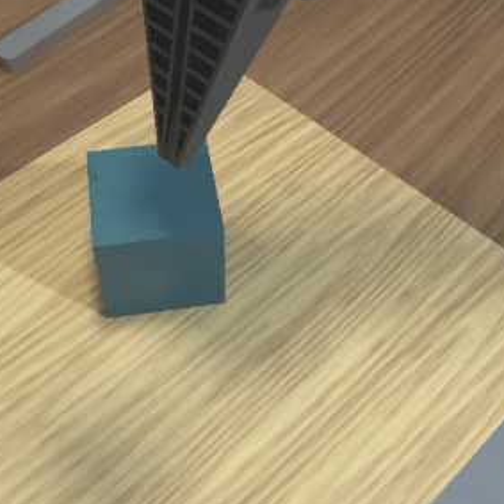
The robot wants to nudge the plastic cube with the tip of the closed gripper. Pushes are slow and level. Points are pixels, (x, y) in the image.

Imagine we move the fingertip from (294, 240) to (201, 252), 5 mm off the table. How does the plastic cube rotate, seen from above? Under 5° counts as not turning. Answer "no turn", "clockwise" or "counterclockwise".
no turn
